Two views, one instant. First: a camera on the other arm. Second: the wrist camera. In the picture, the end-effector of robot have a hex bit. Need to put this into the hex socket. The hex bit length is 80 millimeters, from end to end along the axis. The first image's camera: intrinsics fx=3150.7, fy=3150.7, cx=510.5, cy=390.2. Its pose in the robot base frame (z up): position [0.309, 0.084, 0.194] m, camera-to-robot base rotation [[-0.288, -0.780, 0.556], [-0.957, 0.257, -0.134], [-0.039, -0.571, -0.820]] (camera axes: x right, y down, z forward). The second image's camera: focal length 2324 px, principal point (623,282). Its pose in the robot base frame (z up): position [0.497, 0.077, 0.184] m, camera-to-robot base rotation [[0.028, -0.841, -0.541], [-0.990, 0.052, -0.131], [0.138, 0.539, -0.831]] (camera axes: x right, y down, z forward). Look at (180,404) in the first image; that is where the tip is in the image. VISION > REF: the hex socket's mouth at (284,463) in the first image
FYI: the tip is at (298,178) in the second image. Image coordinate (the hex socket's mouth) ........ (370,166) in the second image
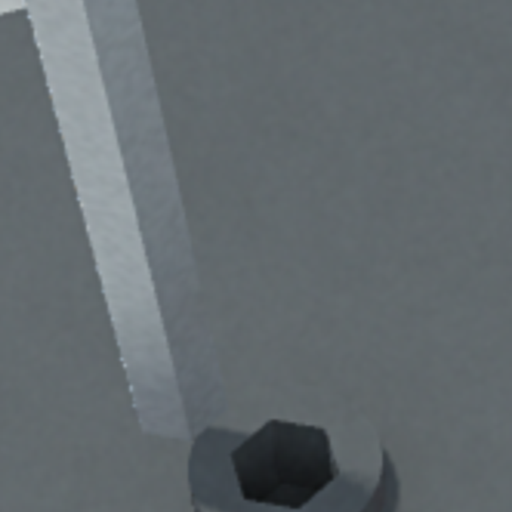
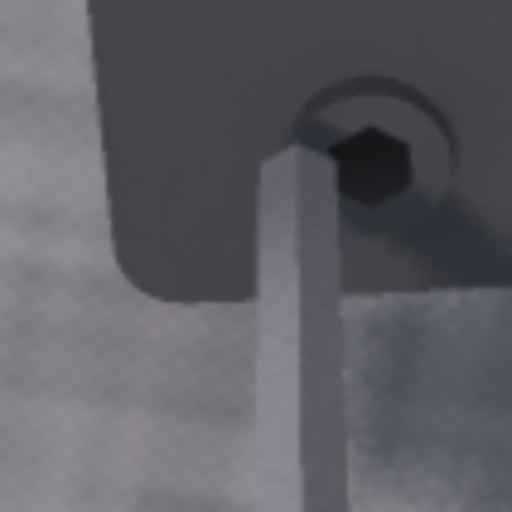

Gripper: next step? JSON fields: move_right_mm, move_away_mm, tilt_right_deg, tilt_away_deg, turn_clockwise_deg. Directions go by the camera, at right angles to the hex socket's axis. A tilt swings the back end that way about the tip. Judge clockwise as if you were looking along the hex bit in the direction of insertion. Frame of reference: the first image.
{"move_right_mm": 5.3, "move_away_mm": -2.0, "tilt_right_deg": 1, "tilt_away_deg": 0, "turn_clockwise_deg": 0}
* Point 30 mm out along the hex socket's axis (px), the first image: (228,143)
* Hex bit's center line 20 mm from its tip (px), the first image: (127,191)
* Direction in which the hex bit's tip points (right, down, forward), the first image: [0.05, 0.57, 0.82]
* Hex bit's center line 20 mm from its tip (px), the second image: (301,342)
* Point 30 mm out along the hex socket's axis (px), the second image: (394,413)
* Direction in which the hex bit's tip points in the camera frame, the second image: [-0.12, -0.54, 0.83]
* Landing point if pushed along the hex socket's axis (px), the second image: (297,141)
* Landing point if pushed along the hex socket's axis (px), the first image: (191,454)
